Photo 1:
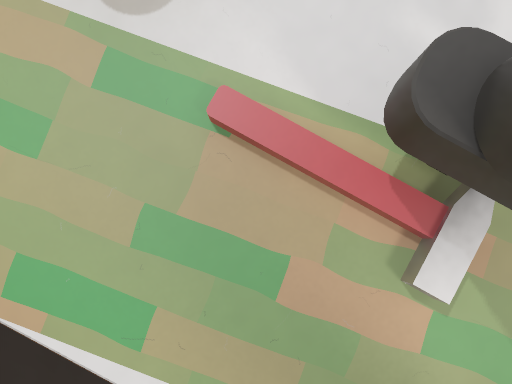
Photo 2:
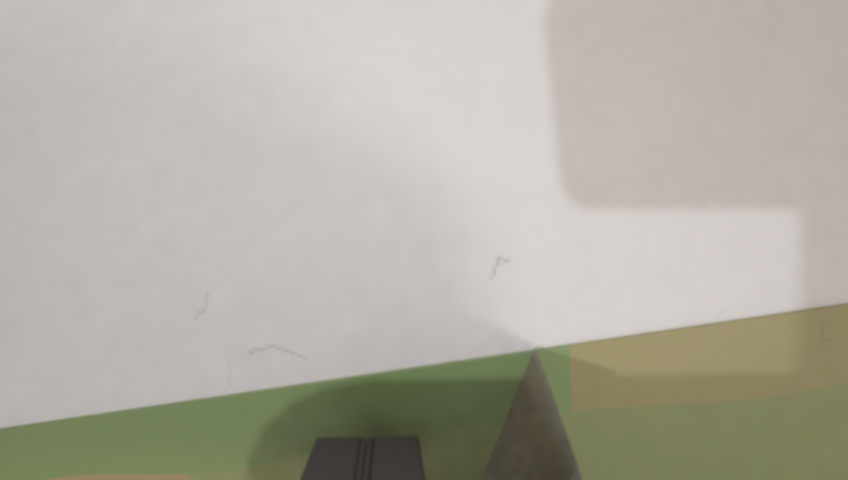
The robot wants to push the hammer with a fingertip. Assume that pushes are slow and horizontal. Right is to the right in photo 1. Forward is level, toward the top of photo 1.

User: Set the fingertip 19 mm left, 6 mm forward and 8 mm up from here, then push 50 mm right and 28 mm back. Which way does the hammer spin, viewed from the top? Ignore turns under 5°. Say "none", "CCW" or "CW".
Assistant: CW
